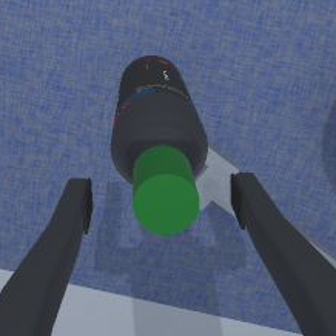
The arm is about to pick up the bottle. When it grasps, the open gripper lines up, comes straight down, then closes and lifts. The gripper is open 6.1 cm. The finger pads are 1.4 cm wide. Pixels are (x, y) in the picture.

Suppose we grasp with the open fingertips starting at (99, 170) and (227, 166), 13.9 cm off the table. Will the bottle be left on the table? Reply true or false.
false
